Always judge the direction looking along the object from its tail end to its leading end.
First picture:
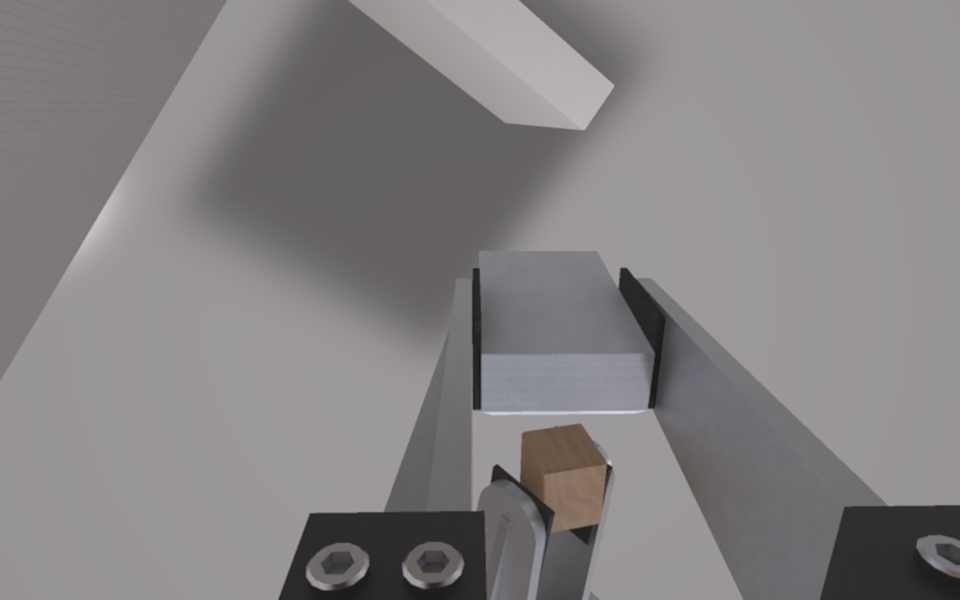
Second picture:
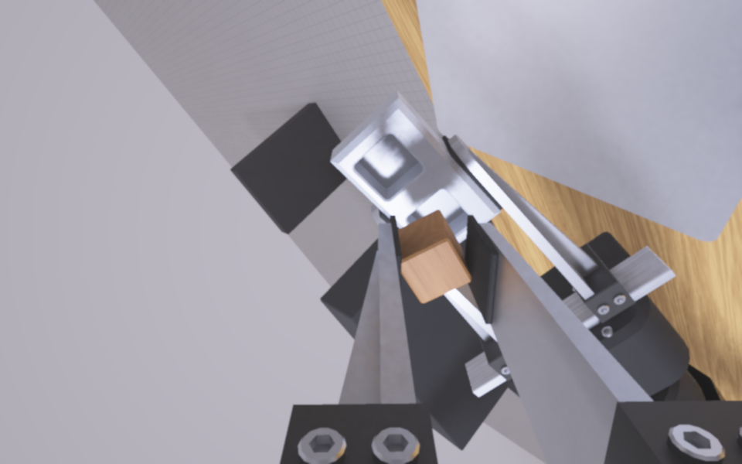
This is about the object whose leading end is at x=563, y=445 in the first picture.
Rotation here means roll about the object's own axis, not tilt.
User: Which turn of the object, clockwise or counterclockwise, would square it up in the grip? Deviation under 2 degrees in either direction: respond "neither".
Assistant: Clockwise

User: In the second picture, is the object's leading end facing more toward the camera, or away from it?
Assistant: Away

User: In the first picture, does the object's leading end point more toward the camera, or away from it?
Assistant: Toward

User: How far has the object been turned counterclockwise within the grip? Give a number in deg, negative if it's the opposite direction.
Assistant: 30.1
